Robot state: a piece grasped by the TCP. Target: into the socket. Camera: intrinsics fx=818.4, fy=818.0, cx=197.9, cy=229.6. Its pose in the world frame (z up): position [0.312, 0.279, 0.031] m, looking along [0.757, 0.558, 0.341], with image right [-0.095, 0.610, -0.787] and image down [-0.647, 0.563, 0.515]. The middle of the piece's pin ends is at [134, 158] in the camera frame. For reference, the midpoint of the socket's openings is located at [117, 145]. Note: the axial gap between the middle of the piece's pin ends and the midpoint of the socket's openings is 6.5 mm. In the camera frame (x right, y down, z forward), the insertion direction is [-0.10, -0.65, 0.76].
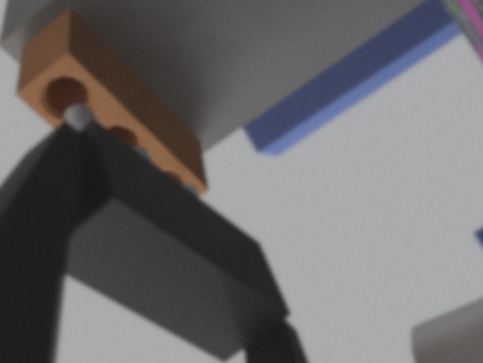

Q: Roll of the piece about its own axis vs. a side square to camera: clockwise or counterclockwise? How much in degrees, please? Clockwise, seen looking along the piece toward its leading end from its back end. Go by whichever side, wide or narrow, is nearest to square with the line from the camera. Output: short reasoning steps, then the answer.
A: Across its leading end, its midline runs from [124, 167] to [144, 149]
Square to the camera, that would run from [121, 162] to [147, 154]
So it's rolled about 30° counterclockwise
Answer: 30° counterclockwise
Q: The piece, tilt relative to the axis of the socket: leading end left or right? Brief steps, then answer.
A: Leading end at [134, 158]
20 mm back along its center line: [162, 245]
If it were straight, that would be at [139, 242]
The difference has a component of 22.4 px right
At about 7.21 px/mm, that's 22.4 / 7.21 = 3.1 mm
Its back end leans asin(3.1 / 20) = 9° that way, so its leading end points left
Answer: left
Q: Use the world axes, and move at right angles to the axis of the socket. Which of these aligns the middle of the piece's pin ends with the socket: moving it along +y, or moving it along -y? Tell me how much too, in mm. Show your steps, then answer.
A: Move right ≈ -2.6 mm, along [0.00, 0.63, -0.78]
Move to the far side ≈ 1.9 mm, along [0.00, 0.78, 0.63]
y: -2.6 × 0.63 + 1.9 × 0.78 = -0.2 mm
Answer: 0.2 mm -y
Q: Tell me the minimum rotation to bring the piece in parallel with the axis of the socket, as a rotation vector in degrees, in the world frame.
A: [0, 5, 8]
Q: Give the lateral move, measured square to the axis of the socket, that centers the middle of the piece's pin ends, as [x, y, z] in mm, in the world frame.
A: [0.0, -0.1, 3.2]
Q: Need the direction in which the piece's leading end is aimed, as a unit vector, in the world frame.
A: [0.99, -0.14, 0.09]
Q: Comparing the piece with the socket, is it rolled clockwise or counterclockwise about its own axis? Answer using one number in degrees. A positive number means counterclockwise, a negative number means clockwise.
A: 3
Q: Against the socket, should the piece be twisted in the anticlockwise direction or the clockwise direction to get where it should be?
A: clockwise
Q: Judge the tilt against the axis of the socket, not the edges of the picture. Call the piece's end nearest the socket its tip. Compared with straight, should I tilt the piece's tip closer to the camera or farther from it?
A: Farther from the camera.
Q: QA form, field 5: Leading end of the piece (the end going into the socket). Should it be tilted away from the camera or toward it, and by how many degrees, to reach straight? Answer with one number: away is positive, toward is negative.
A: 3°
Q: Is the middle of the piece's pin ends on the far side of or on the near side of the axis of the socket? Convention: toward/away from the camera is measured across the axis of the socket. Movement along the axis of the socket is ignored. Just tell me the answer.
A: near side
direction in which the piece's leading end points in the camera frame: [-0.25, -0.67, 0.70]
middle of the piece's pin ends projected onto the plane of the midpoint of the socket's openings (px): [133, 135]
